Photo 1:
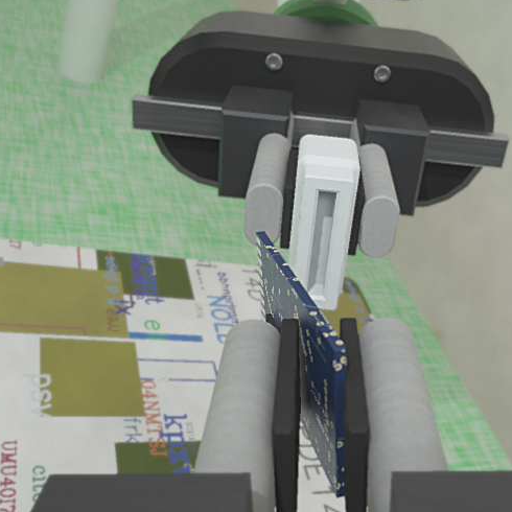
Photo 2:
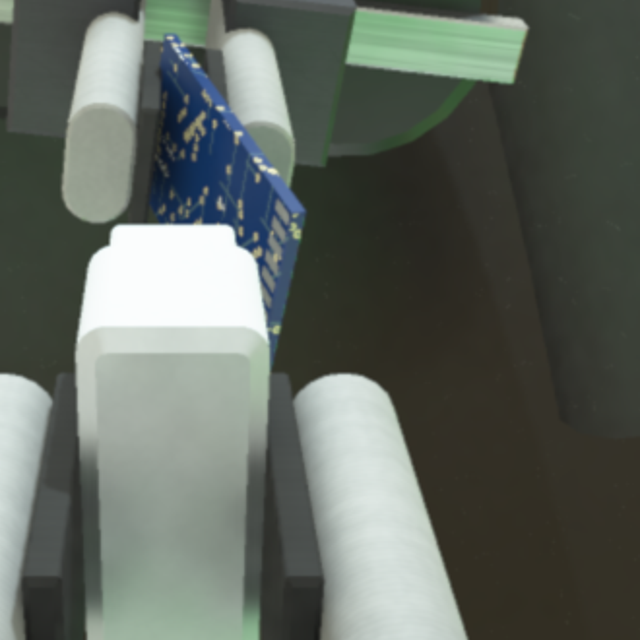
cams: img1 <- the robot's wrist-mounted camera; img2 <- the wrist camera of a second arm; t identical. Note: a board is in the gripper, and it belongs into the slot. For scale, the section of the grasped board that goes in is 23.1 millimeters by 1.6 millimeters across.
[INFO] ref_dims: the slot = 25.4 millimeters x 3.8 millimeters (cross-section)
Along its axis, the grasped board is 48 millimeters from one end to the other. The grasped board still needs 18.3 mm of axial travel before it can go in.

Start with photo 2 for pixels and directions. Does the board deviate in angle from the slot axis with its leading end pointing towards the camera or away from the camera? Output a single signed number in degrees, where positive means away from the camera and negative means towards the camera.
11
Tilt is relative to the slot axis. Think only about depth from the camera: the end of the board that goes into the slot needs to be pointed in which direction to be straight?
Toward the camera
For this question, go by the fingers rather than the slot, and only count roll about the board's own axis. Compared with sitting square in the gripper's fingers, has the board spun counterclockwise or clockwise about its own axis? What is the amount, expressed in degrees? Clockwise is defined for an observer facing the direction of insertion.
1 degree counterclockwise
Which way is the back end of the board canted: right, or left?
It's canted left.
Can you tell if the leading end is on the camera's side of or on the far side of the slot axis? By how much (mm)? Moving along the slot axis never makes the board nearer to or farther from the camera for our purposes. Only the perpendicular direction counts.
2 mm to the far side
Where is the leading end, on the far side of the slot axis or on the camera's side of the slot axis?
Far side
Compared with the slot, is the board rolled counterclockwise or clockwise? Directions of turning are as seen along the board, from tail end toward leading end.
Counterclockwise
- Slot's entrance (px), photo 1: [321, 247]
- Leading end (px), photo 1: [263, 288]
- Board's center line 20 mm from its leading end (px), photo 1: [288, 332]
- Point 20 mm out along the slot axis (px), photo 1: [321, 294]
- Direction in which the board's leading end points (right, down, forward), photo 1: [-0.27, -0.38, 0.88]
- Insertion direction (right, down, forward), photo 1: [0.01, -0.51, 0.86]
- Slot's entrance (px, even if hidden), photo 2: [172, 387]
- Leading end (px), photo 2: [278, 309]
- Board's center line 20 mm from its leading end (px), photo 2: [221, 216]
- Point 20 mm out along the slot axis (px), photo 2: [172, 295]
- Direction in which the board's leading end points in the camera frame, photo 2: [0.27, 0.56, -0.78]
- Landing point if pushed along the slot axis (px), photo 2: [293, 395]
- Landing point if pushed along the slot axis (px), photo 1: [269, 245]
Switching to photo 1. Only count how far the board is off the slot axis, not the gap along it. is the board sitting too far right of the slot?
no
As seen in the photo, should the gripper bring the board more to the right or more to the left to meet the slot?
It should bring it more to the right.
